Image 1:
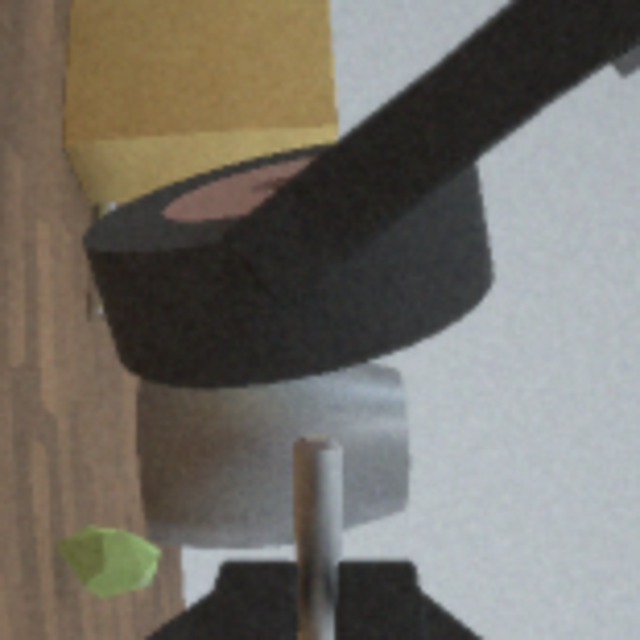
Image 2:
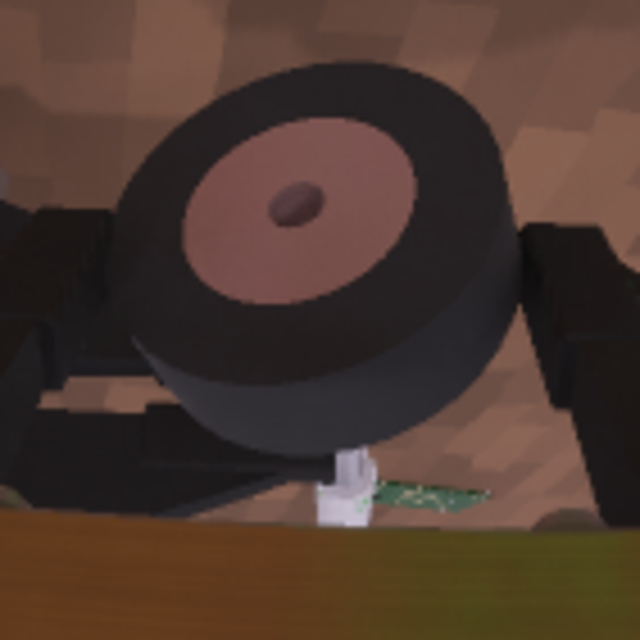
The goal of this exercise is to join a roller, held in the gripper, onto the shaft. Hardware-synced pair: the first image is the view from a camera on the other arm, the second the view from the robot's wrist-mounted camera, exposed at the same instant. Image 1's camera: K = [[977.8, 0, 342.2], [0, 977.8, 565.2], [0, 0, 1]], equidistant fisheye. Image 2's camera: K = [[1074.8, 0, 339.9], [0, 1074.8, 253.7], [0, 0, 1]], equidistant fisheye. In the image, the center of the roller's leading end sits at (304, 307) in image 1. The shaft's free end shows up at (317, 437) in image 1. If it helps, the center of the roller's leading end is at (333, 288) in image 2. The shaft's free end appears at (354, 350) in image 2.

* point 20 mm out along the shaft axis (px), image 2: (358, 288)
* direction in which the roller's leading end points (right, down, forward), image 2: [0.25, 0.61, 0.75]
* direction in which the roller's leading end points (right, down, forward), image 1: [0.20, 0.81, 0.55]
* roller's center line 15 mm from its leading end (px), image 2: (298, 209)
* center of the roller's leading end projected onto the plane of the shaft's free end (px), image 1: (305, 441)
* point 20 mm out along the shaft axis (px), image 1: (316, 279)
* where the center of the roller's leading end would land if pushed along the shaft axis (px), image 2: (332, 340)
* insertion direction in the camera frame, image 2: [-0.01, 0.45, 0.89]
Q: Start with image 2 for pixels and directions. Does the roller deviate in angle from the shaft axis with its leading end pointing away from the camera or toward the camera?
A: toward
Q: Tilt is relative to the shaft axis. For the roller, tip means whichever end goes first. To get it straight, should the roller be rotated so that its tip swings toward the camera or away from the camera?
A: Away from the camera
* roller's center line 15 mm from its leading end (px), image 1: (277, 190)
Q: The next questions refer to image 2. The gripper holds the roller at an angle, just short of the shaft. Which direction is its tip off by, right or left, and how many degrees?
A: Right, 16 degrees
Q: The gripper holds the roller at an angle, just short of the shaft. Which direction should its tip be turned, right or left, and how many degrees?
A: Left, 16 degrees
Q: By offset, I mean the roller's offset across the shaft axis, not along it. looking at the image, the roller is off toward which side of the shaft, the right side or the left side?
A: the left side
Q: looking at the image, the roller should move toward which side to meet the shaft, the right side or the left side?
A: the right side
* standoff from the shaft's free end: 16.6 mm
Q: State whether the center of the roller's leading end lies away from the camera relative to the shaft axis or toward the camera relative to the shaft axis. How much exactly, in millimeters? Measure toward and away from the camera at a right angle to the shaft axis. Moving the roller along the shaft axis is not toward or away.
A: away, 1.4 mm
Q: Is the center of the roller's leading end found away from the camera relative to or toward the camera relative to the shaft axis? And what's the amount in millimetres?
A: away, 1.4 mm
